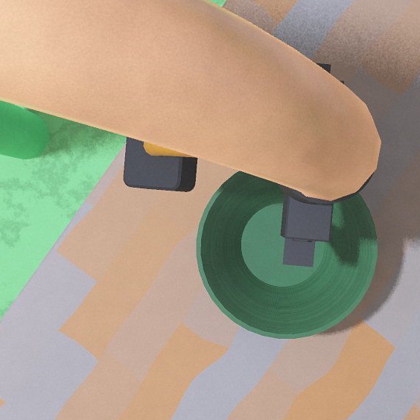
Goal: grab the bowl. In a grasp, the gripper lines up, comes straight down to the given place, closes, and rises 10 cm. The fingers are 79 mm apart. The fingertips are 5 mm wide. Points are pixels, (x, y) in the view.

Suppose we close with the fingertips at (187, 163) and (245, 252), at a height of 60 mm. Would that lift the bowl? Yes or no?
No
